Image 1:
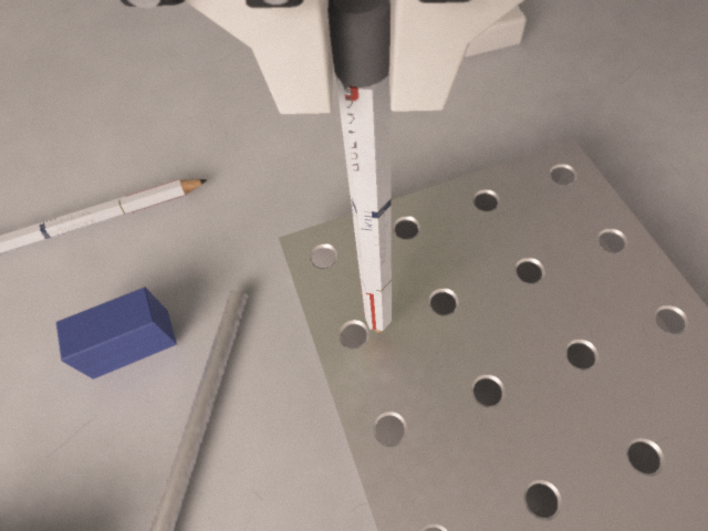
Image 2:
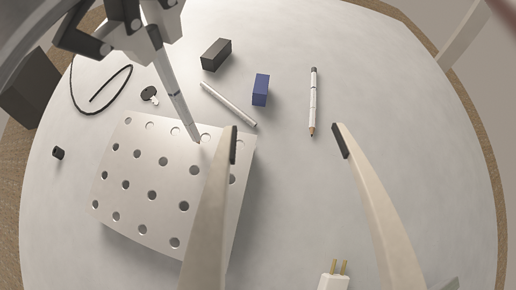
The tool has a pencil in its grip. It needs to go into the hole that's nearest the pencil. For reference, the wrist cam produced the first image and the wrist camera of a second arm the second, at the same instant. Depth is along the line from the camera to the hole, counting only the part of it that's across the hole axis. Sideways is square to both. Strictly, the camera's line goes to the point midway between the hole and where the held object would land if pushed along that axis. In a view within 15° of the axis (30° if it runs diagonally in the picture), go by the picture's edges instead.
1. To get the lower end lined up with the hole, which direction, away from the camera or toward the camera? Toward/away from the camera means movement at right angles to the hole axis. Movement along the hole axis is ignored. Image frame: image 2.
Away
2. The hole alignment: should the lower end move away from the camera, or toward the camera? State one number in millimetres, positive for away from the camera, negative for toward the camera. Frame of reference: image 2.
4.4
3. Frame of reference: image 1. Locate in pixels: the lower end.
(379, 332)
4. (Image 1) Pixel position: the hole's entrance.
(353, 334)
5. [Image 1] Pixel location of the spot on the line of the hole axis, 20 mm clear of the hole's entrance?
(349, 312)
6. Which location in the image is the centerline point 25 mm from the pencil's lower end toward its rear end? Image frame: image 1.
(377, 303)
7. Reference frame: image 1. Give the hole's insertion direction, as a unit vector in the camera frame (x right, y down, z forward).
[0.07, 0.49, 0.87]
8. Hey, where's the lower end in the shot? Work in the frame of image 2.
(199, 143)
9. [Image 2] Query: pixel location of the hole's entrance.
(205, 137)
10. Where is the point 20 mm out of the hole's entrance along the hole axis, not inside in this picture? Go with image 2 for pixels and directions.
(201, 127)
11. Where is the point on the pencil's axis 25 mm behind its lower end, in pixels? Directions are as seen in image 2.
(193, 131)
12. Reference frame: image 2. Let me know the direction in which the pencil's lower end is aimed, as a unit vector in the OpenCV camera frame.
[-0.06, 0.42, 0.91]
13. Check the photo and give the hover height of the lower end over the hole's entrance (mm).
1.7
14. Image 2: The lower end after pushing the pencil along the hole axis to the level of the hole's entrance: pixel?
(199, 144)
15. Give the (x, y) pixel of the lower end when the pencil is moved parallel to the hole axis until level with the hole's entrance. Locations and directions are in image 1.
(379, 334)
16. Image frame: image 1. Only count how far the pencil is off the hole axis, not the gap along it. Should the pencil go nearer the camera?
No
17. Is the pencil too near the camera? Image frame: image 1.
Yes
